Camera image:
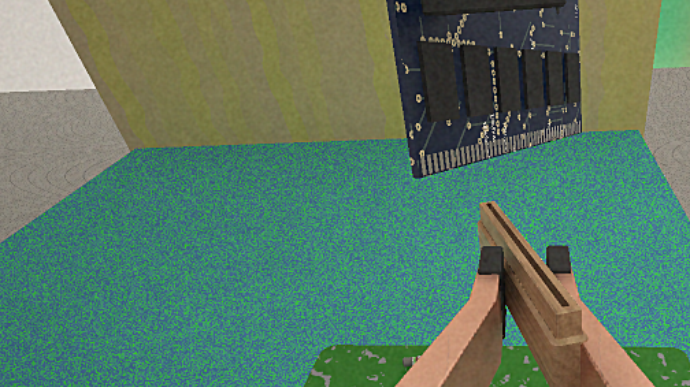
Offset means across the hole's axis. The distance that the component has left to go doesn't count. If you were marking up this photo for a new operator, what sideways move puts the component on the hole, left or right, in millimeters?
Left, 2.4 mm

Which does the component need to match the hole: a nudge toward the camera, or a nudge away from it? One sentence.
It needs a nudge away from the camera.

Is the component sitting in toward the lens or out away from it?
in

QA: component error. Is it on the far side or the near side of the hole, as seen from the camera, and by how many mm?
Near side, 9.4 mm

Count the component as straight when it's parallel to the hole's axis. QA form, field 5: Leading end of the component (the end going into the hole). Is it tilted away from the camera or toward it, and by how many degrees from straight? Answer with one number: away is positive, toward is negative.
-6°

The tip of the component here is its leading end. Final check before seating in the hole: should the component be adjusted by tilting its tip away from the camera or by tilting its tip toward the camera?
It should be adjusted by tilting its tip 6° away from the camera.
